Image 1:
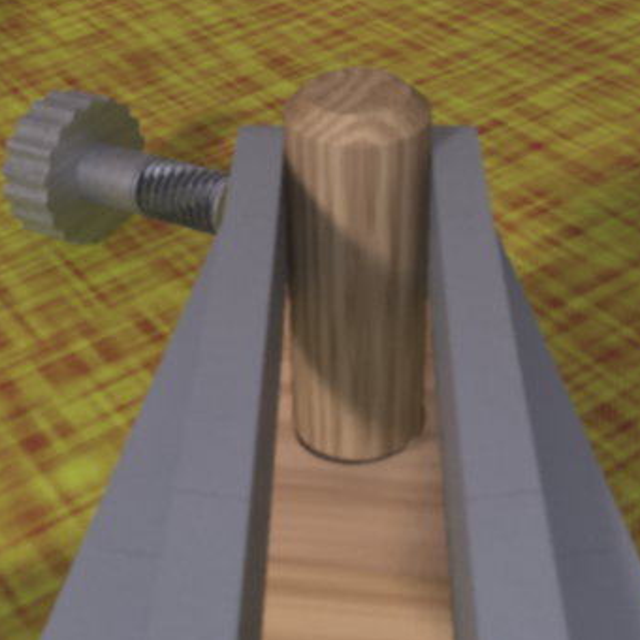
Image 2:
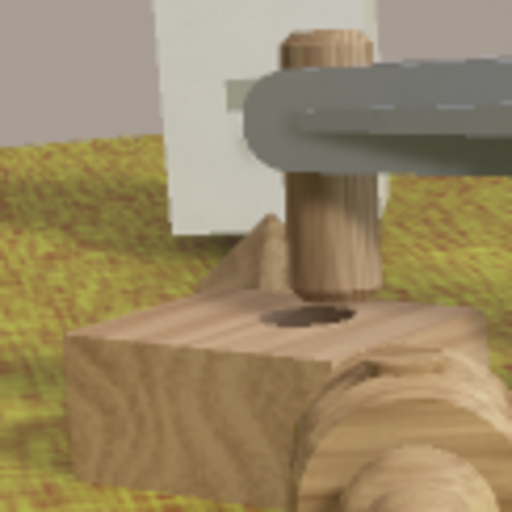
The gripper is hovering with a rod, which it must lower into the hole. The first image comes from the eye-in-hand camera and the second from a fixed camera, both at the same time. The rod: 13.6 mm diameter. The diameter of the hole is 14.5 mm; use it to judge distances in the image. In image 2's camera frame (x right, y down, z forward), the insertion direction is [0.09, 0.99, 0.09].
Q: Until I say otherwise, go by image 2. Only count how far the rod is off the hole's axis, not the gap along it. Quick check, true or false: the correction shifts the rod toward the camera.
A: False

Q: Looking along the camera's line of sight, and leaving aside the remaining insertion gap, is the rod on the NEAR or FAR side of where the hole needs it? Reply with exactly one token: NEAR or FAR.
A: NEAR

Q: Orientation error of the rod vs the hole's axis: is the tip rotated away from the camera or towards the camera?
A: Towards

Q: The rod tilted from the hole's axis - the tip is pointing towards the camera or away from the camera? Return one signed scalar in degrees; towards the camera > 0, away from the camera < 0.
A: 5

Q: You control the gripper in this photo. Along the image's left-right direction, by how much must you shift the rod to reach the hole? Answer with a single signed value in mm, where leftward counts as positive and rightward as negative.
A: +4.4 mm

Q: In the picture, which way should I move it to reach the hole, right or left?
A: left

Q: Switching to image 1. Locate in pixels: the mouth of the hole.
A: [359, 418]

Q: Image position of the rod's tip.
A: [357, 429]

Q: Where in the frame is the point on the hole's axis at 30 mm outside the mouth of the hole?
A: [330, 182]

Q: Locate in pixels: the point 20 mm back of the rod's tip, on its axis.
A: [357, 270]

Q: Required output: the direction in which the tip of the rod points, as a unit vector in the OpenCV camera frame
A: [0.00, 0.86, 0.50]

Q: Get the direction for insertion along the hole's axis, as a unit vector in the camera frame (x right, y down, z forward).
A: [0.10, 0.86, 0.50]

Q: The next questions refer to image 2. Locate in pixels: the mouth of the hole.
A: [306, 316]

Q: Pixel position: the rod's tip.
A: [335, 300]

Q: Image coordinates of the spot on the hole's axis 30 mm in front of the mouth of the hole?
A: [291, 116]

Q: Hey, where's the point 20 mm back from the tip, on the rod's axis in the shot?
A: [330, 164]

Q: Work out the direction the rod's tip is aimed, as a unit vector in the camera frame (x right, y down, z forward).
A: [0.04, 1.00, 0.01]

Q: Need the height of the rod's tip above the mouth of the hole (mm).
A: 2.6

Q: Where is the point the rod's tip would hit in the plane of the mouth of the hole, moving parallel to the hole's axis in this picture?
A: [336, 317]

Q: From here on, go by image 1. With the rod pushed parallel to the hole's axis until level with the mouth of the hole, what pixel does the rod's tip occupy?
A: [360, 448]
